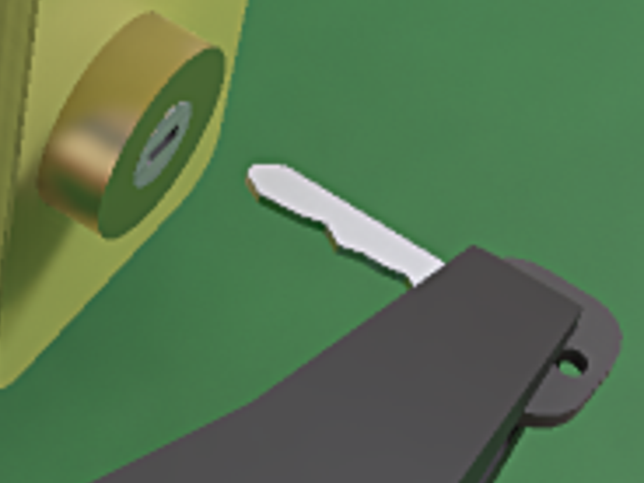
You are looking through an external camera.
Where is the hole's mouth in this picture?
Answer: (162, 144)
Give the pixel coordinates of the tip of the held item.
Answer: (250, 173)
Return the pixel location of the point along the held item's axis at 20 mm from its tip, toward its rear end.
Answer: (387, 257)
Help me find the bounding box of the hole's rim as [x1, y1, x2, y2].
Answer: [146, 122, 178, 166]
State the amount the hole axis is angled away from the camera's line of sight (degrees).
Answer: 73
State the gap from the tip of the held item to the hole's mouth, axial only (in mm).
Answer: 10.7
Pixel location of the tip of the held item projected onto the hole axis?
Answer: (234, 187)
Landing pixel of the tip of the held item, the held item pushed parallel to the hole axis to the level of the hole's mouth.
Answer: (178, 131)
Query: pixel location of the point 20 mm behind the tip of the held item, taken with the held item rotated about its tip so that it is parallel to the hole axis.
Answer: (388, 253)
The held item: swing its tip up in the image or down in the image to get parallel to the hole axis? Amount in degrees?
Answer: 1 degree down
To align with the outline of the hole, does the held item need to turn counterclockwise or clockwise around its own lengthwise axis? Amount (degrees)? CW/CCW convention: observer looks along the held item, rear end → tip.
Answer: Can't tell exactly from this view: probably between 21 degrees clockwise and 12 degrees counterclockwise. A closer look or another angle would help.
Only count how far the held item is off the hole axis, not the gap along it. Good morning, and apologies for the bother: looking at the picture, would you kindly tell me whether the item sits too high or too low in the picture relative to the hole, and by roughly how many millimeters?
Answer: Too high, by 2.4 mm
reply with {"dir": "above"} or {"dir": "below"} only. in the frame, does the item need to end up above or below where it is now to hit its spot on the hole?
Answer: {"dir": "below"}
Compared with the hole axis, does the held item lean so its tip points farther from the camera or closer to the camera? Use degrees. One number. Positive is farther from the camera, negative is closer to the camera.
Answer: -2
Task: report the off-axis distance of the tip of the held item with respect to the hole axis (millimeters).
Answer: 3.7
